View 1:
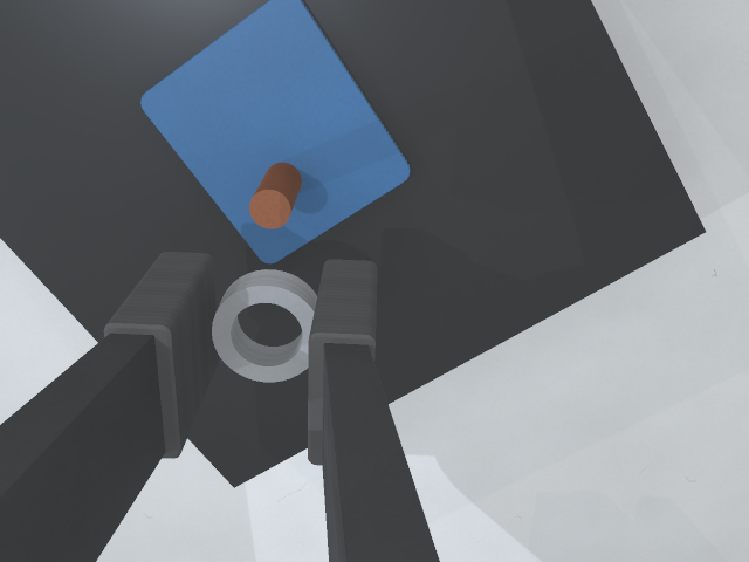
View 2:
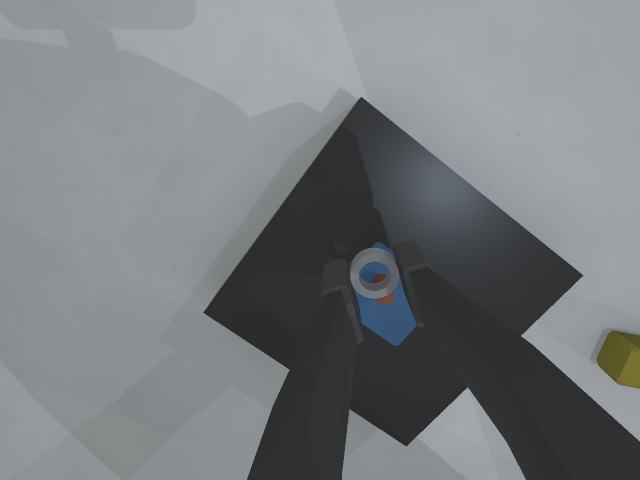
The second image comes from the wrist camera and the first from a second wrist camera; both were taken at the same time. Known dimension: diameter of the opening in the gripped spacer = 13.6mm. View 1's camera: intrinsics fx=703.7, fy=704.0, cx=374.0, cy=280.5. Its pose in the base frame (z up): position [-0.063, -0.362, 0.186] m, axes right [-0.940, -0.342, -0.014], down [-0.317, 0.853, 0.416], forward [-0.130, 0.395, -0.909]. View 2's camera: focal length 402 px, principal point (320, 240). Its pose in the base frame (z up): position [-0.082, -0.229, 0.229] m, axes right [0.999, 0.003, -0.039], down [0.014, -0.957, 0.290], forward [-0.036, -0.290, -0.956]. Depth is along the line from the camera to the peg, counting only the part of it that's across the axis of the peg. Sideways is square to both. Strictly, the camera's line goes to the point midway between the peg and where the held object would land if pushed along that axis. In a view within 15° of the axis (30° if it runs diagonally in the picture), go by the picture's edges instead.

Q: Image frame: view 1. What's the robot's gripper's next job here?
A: Shift the gripped spacer 7.8 mm left and 17.6 mm to the near side. Then push it straight on.
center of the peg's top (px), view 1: (270, 209)
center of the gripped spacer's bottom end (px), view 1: (271, 316)
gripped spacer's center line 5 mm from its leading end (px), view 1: (268, 328)
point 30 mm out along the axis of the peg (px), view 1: (242, 269)
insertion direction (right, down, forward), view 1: [0.01, -0.42, 0.91]
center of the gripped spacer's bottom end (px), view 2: (373, 269)
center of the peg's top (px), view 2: (385, 297)
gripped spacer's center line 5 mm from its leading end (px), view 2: (374, 273)
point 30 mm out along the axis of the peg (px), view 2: (393, 329)
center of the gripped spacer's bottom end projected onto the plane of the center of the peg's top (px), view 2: (371, 262)
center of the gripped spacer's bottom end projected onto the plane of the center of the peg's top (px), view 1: (278, 296)
